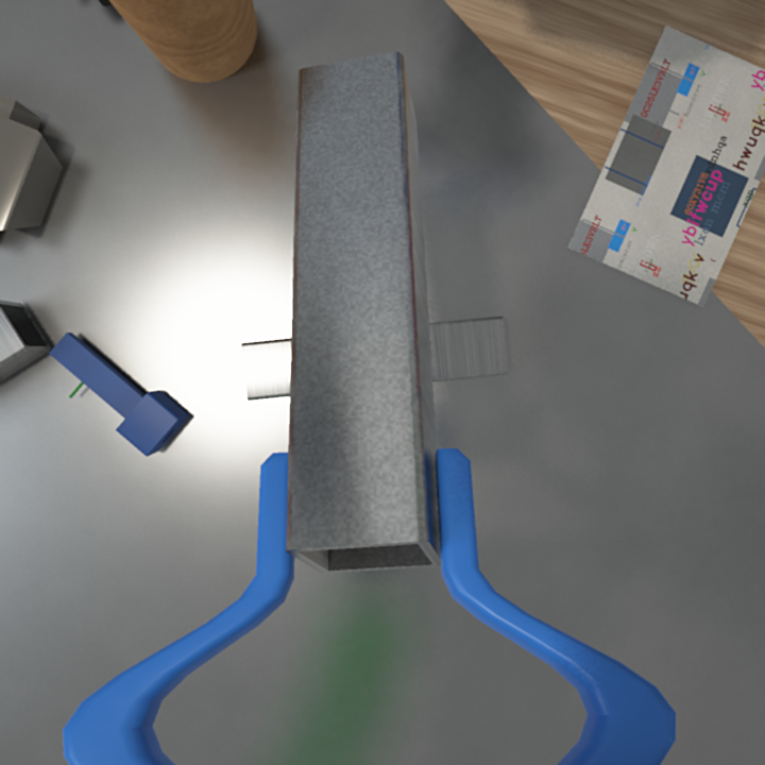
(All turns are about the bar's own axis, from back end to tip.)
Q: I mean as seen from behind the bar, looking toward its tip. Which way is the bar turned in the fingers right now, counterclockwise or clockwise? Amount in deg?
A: Counterclockwise, 11°

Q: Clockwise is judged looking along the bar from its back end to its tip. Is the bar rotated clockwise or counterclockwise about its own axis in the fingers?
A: Counterclockwise
